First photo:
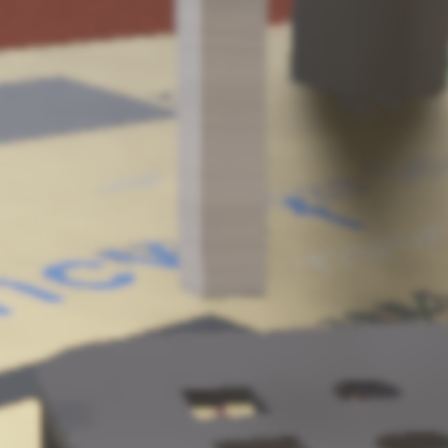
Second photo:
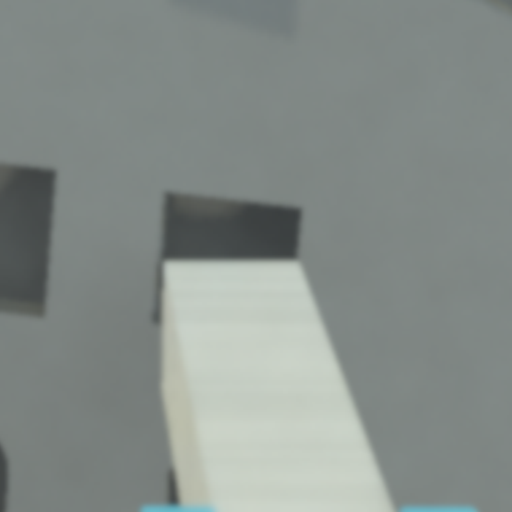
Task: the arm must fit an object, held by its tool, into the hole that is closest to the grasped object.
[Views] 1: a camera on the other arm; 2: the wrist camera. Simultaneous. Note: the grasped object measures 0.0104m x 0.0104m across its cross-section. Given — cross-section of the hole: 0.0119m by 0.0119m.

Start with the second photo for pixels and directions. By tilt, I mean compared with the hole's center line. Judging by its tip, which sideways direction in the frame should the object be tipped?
Right
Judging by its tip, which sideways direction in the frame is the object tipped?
Left
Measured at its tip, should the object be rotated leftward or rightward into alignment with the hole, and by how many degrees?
Rightward, 10°
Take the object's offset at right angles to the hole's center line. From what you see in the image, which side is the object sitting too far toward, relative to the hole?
The right
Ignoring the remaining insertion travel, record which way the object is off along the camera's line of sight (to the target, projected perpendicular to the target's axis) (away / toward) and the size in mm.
Toward, 1 mm
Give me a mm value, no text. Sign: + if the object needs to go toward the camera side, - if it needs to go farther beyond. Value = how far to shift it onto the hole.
-1
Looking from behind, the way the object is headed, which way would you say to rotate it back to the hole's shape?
Clockwise.
